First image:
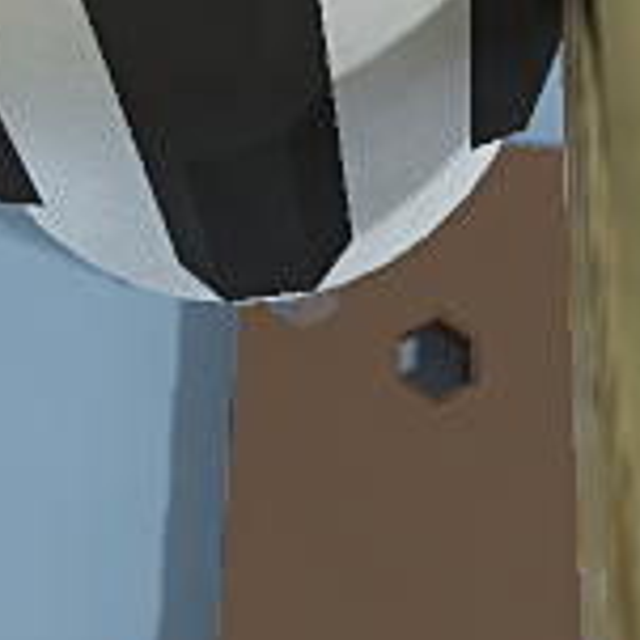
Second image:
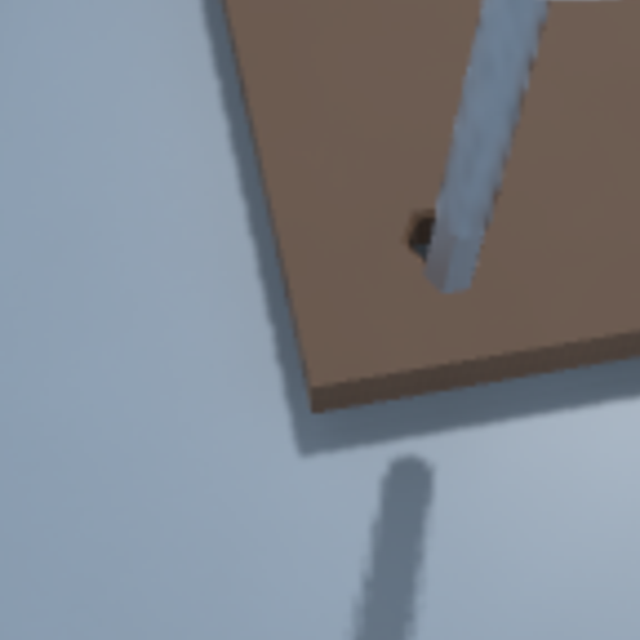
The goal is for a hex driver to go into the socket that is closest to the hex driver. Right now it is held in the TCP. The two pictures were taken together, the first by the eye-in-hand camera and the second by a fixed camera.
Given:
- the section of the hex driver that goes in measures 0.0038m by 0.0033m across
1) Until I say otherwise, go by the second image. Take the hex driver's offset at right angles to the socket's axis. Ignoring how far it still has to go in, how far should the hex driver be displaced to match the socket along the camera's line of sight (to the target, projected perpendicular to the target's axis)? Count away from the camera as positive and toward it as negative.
+7.8 mm
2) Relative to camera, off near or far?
Near
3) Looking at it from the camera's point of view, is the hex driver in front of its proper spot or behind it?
front
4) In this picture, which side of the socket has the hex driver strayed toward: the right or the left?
It has strayed toward the right.
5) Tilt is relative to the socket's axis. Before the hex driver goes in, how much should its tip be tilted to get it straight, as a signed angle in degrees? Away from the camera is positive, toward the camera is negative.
-6°
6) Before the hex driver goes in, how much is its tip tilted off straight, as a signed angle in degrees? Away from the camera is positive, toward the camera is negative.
+6°
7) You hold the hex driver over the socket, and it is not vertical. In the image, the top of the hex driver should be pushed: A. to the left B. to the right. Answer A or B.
A
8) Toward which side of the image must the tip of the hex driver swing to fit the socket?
Right
